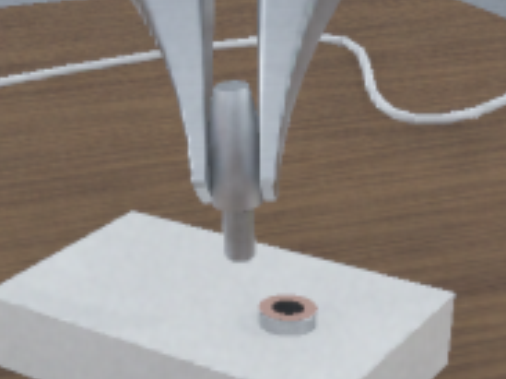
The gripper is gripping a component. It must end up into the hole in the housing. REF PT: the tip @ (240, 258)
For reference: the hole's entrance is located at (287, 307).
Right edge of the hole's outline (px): (304, 308)
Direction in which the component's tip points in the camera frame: [0.10, 0.90, 0.42]
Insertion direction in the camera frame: [0.04, 0.90, 0.43]
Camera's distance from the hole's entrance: 22.8 cm
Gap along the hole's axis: 8.9 mm
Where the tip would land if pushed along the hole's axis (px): (239, 303)
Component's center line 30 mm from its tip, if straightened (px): (243, 96)
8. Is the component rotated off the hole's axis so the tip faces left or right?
Right
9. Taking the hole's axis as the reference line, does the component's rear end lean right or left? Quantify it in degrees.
Left, 4°
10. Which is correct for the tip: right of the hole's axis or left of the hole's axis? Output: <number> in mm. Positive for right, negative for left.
-8.6
